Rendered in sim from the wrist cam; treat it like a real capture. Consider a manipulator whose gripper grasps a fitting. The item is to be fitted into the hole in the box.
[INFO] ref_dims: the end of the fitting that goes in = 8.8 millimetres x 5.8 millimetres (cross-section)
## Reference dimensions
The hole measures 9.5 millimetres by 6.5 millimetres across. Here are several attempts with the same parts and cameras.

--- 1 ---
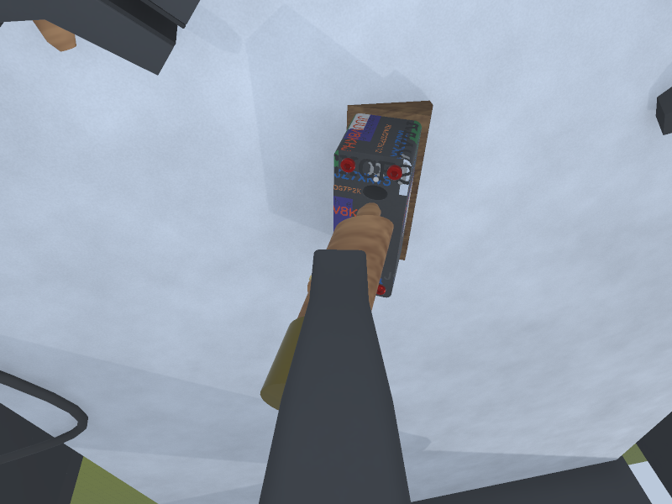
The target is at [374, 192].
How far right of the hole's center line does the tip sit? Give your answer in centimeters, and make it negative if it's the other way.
0.03
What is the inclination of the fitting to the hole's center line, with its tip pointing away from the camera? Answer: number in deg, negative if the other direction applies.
0
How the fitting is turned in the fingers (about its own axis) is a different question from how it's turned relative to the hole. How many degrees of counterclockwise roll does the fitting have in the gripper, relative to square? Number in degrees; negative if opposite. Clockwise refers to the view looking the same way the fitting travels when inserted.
24
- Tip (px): [371, 206]
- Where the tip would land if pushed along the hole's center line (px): [375, 193]
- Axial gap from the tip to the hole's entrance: 0.86 cm

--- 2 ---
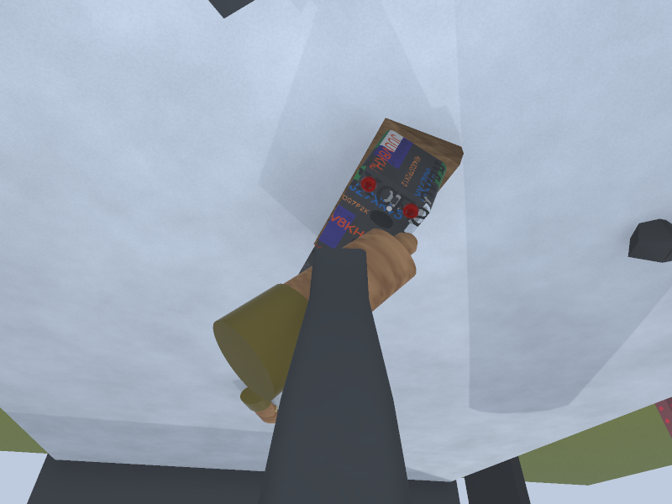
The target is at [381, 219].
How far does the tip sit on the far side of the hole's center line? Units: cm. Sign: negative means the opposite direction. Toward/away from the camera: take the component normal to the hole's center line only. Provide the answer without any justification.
0.13
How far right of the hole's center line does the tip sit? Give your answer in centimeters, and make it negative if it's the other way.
1.28
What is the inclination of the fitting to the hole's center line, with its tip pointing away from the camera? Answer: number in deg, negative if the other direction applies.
3
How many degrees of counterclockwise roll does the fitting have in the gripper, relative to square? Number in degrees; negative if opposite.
-21
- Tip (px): [411, 238]
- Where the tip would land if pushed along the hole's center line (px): [412, 237]
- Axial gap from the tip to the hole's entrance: 0.11 cm

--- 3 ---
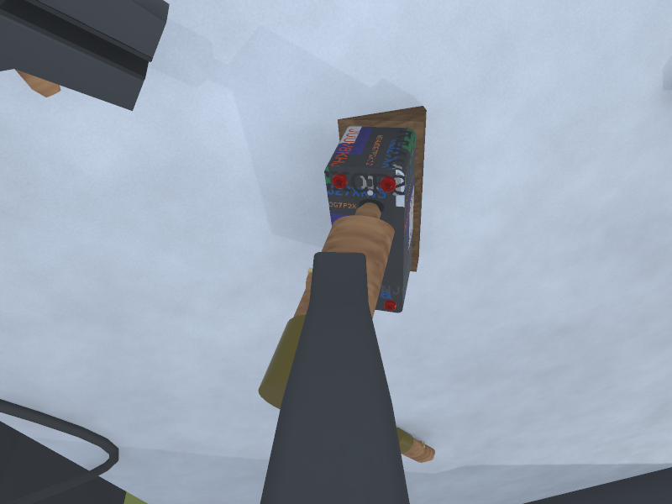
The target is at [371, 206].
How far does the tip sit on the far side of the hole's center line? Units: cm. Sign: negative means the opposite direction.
-0.01
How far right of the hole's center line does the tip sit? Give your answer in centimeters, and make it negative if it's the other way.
-0.02
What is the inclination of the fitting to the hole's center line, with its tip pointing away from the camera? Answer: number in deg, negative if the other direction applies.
0
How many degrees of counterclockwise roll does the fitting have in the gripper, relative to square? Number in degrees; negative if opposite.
6
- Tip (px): [370, 206]
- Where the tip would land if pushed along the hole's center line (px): [370, 206]
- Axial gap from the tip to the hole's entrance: 0.02 cm

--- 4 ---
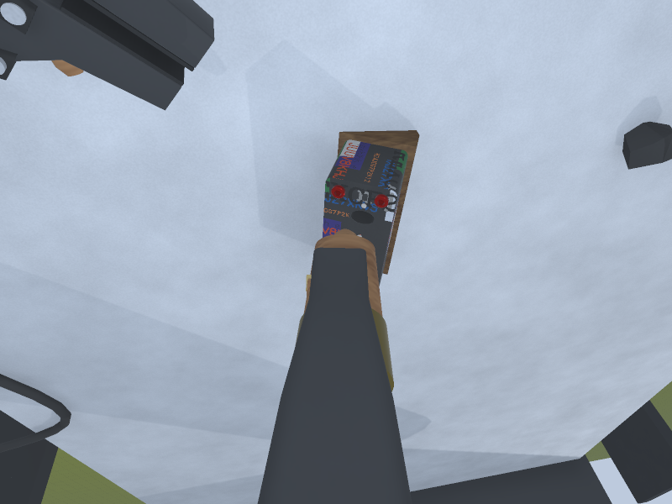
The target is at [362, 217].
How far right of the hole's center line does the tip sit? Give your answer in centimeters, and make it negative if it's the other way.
-0.42
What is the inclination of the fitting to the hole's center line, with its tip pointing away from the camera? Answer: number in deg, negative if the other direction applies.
19
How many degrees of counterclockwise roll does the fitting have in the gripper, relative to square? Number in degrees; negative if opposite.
-2
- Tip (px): [345, 233]
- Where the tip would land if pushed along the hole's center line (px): [352, 214]
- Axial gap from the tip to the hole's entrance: 1.15 cm

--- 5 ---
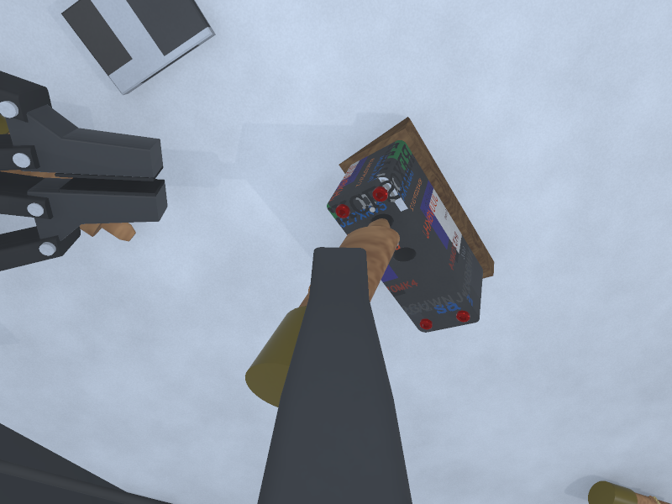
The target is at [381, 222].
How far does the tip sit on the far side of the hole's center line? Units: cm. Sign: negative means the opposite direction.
0.01
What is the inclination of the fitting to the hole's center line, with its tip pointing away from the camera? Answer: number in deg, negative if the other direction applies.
3
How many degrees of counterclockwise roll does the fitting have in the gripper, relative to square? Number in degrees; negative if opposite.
29
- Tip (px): [381, 222]
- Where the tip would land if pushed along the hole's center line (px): [381, 222]
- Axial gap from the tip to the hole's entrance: 0.03 cm
